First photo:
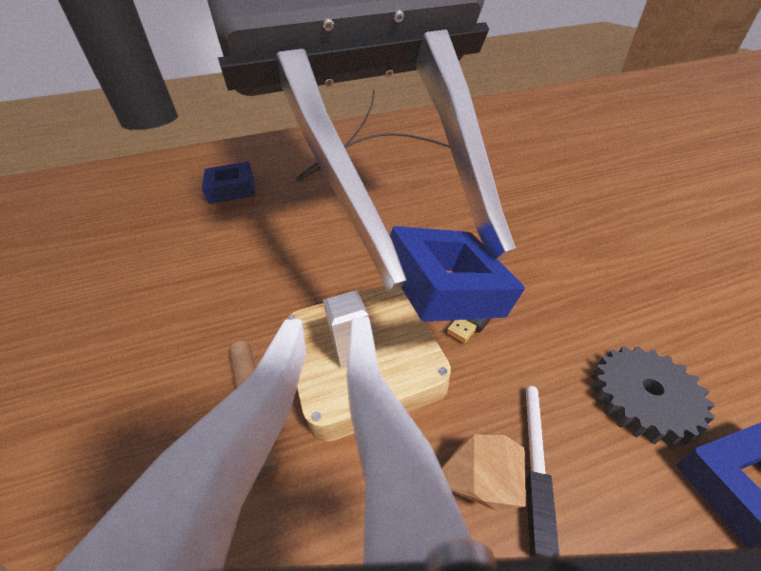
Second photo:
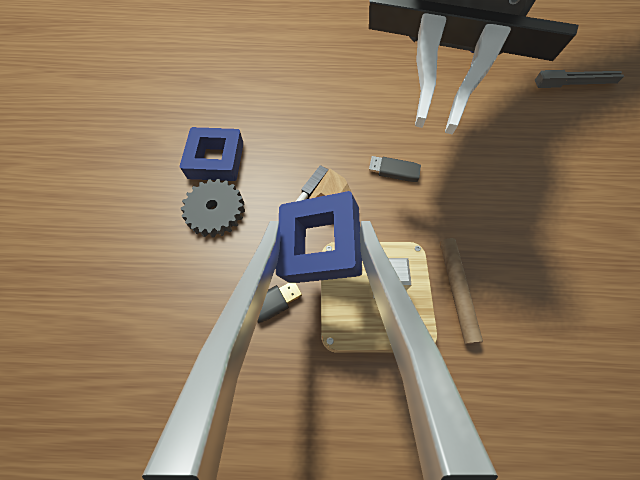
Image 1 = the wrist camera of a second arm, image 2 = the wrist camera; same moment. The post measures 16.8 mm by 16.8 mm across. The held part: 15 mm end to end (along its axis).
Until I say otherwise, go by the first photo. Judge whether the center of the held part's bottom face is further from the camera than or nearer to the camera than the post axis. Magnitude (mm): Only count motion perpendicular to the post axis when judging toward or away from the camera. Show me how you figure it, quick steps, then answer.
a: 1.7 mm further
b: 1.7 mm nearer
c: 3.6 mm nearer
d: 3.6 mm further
The first photo: lower end at (442, 285), post at (344, 304)
The second photo: lower end at (323, 243), post at (396, 270)
Let g be the gap along the axis, d the offset away from the first photo's camera, and s the offset to the right in the first photo
s ≈ 43.8 mm
In the first photo it looks 0.6 mm out along the axis: 0.7 g + 0.71 d - 0.14 s = 0.6
In the second photo it looks -9.8 mm out along the axis: 0.39 g - 0.88 d - 0.26 s = -9.8
Solving: g = 7.9 mm, d = 1.7 mm
Answer: a

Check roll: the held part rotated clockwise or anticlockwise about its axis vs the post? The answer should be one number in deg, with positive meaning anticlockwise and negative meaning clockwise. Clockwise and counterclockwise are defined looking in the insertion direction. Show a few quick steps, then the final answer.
Across its lower end, its midline runs from (399, 285) to (481, 285)
Matched to the post, that would run from (399, 285) to (481, 285)
So it's rolled about 0°
Answer: 0

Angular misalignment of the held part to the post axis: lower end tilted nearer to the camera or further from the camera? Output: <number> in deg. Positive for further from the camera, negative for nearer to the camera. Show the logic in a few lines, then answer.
Lower end at (442, 285)
10 mm back along its center line: (451, 267)
If it were straight, that would be at (444, 268)
The difference has a component of 2.1 px further from the camera
At about 1.6 px/mm, that's 2.1 / 1.6 = 1.3 mm
Its top leans asin(1.3 / 10) = 7° that way, so its lower end points nearer to the camera
Answer: -7

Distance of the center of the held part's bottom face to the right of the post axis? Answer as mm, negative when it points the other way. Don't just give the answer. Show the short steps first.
Lower end at (442, 285), post at (344, 304)
Gap along the axis ≈ 7.8 mm
Pushed straight on, it lands at (441, 298)
Its miss has a component of 97.3 px to the right
Scale that way ≈ 2.22 px/mm
Offset = 97.3 / 2.22 = 43.8 mm
Answer: 43.8

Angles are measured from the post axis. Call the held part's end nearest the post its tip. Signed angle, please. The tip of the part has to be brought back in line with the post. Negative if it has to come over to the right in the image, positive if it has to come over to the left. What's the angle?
-19°

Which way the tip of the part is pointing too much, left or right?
It points too much to the left.
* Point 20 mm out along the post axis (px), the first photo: (338, 271)
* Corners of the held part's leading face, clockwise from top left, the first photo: (381, 255), (458, 258), (508, 317), (421, 322)
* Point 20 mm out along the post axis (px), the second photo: (404, 257)
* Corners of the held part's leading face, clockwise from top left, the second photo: (290, 216), (358, 204), (363, 276), (287, 284)
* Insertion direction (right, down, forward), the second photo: [0.00, 0.41, 0.91]
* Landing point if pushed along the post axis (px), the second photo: (323, 248)
